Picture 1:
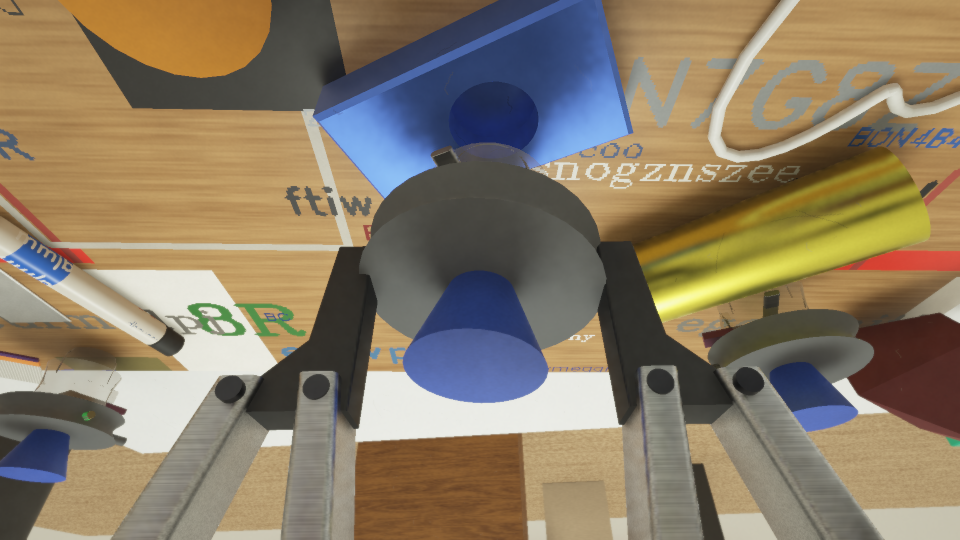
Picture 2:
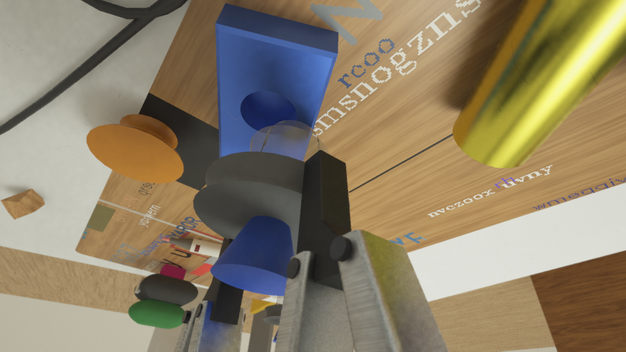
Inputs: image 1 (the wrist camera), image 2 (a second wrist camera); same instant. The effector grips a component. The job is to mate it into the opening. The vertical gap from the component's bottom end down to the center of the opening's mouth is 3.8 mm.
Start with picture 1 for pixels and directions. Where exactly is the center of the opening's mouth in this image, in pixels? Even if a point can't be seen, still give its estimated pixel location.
(493, 123)
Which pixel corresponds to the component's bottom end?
(490, 174)
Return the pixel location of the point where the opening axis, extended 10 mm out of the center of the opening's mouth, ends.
(494, 148)
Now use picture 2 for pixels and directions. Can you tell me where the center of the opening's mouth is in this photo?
(268, 114)
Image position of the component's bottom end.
(294, 137)
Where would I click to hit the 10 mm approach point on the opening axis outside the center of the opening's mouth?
(264, 131)
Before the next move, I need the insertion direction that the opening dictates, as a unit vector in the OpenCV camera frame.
[0.06, -0.80, 0.60]
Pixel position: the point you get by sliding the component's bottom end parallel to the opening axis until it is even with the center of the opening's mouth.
(295, 130)
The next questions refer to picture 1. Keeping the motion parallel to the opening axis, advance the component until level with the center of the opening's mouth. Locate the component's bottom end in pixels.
(490, 165)
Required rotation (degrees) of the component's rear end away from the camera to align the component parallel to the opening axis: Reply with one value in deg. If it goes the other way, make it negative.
4
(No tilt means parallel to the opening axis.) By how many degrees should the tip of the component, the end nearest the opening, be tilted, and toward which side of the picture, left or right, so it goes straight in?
4° to the left
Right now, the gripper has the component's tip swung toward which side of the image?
Right
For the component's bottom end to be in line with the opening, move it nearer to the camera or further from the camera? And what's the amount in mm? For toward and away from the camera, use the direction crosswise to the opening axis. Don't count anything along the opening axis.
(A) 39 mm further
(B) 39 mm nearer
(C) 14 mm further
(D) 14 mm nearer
D
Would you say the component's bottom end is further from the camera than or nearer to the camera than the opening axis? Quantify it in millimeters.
14 mm further
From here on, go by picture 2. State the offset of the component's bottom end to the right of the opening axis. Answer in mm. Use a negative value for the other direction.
12
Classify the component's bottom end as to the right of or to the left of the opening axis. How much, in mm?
12 mm right
